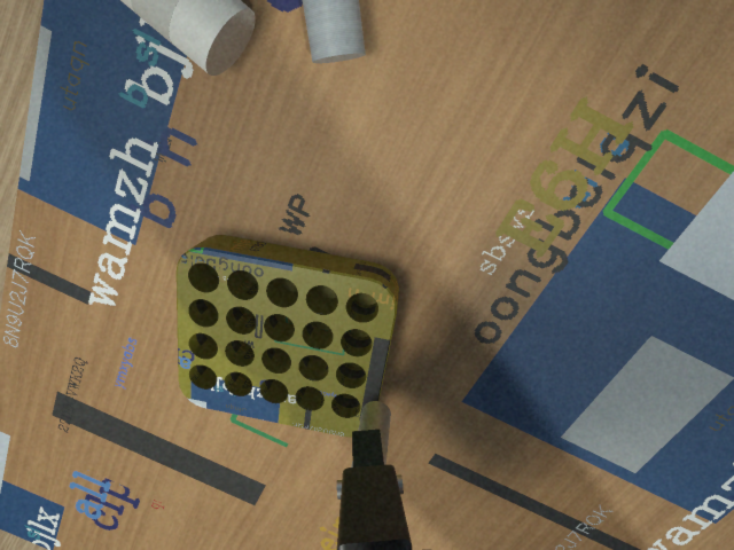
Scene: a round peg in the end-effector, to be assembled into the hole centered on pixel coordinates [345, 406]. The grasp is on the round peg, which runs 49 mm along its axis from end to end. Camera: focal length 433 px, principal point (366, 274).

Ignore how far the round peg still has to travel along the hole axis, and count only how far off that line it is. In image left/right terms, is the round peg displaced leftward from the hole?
No
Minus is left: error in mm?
12.9 mm
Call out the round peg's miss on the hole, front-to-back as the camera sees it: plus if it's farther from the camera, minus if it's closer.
-2.3 mm
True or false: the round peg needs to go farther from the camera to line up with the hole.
True
